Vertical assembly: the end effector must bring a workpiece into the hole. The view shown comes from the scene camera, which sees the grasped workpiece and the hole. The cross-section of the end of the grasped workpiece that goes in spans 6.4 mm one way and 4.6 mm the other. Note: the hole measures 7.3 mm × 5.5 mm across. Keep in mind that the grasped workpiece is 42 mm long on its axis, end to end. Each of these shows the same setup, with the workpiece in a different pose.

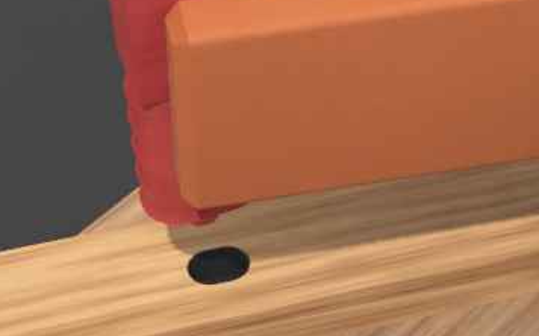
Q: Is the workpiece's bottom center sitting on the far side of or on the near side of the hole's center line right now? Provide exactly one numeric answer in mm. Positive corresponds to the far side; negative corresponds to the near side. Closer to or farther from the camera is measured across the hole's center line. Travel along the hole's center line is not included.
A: -2.3
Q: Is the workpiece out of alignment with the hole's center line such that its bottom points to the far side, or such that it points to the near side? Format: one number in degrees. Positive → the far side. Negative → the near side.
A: +2
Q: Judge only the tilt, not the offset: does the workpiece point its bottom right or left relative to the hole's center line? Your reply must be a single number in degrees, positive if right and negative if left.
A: +1
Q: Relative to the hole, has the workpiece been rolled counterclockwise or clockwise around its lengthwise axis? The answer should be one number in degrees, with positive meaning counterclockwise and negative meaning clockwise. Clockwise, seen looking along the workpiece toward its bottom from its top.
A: +4
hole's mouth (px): (218, 265)
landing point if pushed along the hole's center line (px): (208, 280)
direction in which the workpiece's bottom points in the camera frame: [0.05, 0.73, 0.68]

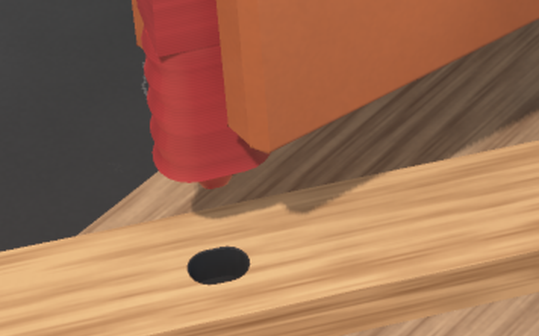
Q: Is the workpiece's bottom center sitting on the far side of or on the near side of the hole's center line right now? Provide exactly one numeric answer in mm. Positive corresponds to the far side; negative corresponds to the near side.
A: +2.8
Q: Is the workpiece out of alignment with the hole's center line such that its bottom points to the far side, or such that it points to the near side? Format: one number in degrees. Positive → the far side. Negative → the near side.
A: -1
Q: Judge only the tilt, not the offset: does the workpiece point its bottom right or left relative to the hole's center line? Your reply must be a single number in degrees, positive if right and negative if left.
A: 0
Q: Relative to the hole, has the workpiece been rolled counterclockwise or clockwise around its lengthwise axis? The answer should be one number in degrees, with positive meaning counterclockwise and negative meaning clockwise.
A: +2
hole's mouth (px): (218, 265)
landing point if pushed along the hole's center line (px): (219, 248)
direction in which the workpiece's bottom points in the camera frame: [0.03, 0.76, 0.64]

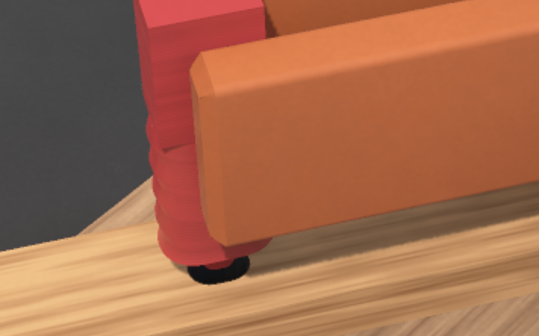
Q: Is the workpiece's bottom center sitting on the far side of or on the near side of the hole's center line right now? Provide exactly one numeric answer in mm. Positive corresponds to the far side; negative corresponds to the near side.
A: 0.0
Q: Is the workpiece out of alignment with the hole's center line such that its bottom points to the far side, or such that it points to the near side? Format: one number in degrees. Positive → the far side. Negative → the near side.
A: 0
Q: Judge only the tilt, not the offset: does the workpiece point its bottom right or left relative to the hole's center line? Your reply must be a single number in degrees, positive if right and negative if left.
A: 0
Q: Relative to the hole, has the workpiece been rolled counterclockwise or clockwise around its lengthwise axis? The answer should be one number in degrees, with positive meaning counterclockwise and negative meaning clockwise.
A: 0
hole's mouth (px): (218, 265)
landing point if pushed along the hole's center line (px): (218, 265)
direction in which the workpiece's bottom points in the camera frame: [0.03, 0.75, 0.66]

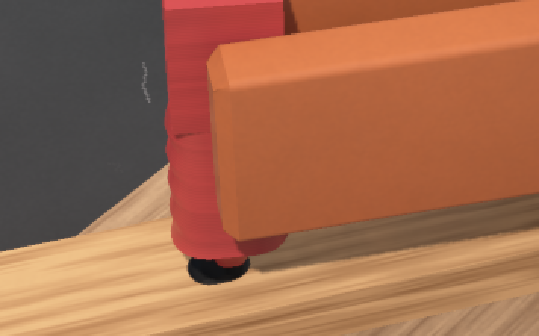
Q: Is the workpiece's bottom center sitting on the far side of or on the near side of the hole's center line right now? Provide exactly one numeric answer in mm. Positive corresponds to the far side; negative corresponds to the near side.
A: -0.4
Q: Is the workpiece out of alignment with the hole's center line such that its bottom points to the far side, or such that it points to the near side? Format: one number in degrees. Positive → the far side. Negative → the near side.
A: -2
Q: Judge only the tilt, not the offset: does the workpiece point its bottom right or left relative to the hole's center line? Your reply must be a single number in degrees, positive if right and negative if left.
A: -2
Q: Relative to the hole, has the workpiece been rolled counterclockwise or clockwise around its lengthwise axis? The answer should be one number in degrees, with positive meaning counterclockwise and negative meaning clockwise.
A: -8
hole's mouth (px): (218, 265)
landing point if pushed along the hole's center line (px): (231, 266)
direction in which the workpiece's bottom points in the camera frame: [0.01, 0.78, 0.63]

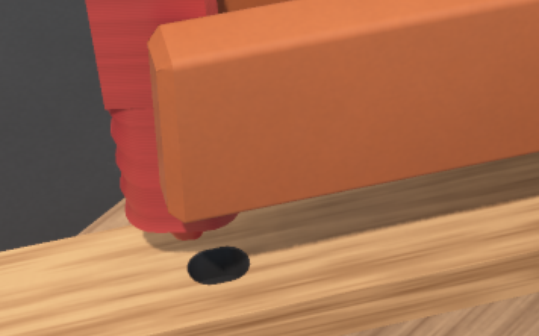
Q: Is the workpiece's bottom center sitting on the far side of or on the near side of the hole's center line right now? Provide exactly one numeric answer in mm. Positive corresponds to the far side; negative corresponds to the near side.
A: +1.3
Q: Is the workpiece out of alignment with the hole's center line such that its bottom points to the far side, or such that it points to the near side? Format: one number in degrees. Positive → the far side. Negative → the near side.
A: 0
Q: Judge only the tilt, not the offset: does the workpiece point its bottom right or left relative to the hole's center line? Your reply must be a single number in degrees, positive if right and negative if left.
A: +2
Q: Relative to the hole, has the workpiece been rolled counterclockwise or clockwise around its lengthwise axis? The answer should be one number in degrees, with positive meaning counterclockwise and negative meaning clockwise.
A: -17
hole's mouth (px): (218, 265)
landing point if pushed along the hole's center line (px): (190, 260)
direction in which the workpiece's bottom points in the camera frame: [0.07, 0.75, 0.65]

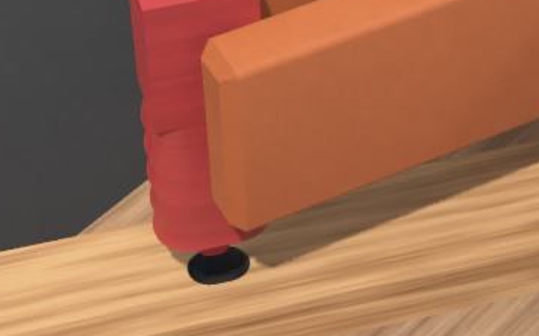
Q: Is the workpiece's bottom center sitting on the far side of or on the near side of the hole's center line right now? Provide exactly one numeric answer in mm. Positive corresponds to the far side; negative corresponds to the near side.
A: +0.1
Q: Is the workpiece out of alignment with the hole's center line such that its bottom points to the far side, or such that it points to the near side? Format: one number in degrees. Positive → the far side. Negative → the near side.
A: 0
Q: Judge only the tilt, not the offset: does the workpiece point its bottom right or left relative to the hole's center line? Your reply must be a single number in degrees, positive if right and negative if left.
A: 0
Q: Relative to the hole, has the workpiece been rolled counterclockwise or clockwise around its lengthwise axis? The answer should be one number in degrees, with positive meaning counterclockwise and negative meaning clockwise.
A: 0
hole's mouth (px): (218, 265)
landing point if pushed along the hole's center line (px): (214, 265)
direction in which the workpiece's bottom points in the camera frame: [0.03, 0.76, 0.65]

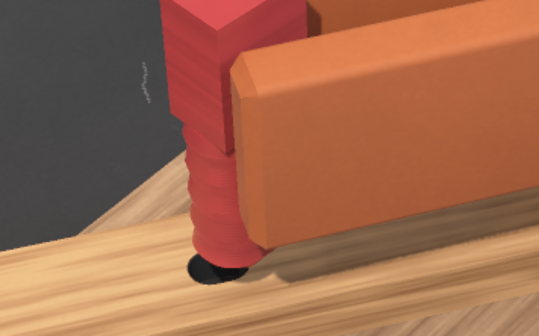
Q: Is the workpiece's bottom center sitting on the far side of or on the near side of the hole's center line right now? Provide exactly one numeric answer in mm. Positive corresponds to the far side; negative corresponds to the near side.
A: -1.6
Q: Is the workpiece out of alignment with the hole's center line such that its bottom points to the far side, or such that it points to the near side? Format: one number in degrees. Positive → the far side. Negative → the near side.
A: 0
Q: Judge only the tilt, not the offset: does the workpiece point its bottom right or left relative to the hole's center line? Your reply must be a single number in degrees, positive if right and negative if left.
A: 0
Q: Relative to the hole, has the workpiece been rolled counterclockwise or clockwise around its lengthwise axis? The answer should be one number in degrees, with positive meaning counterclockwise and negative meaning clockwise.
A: +29
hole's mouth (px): (218, 265)
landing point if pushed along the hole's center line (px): (251, 273)
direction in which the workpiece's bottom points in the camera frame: [0.03, 0.75, 0.66]

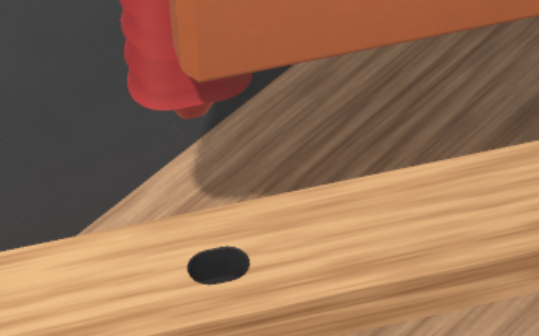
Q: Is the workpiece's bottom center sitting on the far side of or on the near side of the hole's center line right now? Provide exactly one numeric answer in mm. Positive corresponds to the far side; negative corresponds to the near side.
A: +0.2
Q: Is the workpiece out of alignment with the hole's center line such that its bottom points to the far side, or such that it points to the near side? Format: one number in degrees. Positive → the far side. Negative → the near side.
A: 0
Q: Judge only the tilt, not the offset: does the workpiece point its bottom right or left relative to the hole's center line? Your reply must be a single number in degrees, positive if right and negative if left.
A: 0
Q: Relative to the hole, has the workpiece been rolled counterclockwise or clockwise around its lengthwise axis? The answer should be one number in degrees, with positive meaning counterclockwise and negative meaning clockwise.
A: 0
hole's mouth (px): (218, 265)
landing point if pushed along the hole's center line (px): (205, 265)
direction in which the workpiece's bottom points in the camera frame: [0.03, 0.75, 0.66]
